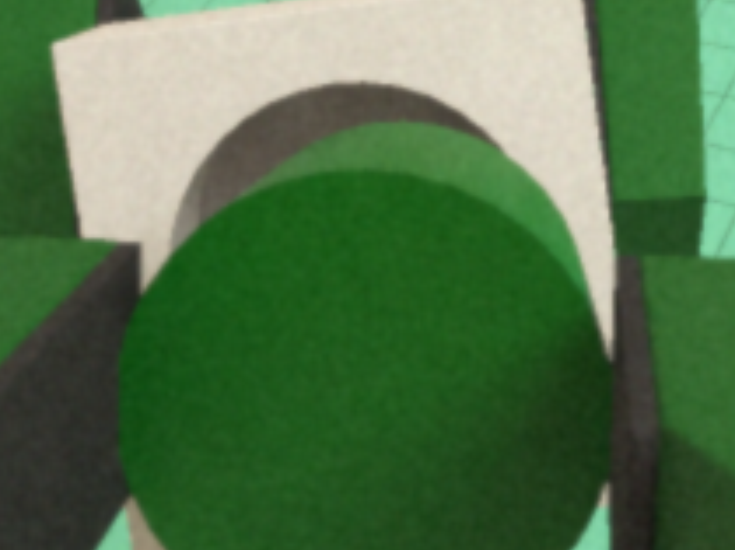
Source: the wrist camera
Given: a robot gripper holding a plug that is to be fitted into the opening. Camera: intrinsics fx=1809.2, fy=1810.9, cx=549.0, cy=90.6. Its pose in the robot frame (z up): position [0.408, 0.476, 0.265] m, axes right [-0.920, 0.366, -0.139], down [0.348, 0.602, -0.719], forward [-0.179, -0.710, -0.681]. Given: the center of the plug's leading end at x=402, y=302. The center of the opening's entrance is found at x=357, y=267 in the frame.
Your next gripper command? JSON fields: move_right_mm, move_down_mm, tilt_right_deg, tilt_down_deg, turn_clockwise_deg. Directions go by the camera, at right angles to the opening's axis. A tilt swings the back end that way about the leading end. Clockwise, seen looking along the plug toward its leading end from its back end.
{"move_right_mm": -3.4, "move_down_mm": -1.0, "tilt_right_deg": 6, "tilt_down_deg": -4, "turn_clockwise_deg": 0}

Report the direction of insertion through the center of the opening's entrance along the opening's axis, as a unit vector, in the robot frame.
[-0.13, -0.79, -0.59]

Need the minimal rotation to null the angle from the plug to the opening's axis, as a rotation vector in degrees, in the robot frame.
[2, -4, 6]

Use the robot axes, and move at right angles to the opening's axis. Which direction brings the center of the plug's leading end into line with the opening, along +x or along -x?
+x
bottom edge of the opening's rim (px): x=359, y=450
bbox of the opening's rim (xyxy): [168, 81, 544, 450]
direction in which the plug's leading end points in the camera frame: [0.01, -0.17, 0.99]
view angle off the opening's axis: 11.0 degrees
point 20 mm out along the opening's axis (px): x=353, y=325

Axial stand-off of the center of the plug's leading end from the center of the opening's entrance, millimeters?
Hard to tell from nearly end-on: roughly 3 to 18 mm. A side view would help.
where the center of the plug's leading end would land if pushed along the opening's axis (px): x=401, y=279
